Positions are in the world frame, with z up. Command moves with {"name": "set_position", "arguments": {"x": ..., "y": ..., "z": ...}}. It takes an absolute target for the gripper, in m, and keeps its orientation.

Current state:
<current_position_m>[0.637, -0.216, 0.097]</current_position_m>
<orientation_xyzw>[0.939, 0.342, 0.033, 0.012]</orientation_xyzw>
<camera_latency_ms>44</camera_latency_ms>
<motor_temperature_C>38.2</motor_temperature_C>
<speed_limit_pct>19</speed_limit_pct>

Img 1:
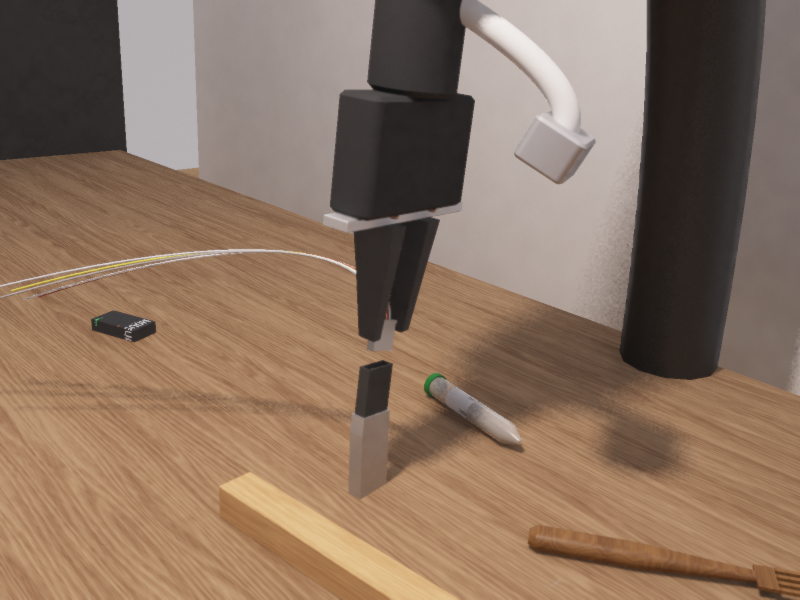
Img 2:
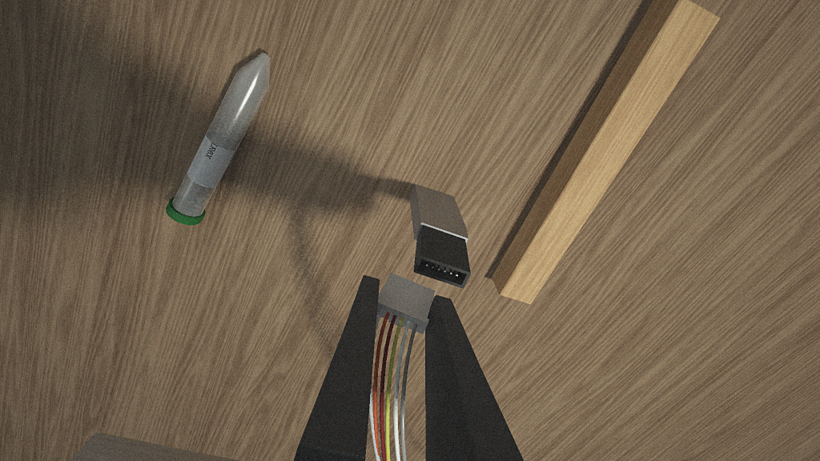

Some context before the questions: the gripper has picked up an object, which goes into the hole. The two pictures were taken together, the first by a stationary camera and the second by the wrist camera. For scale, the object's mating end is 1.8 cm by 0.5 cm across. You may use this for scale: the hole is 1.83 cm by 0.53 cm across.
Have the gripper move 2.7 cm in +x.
{"name": "set_position", "arguments": {"x": 0.664, "y": -0.216, "z": 0.097}}
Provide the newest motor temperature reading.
38.2 C
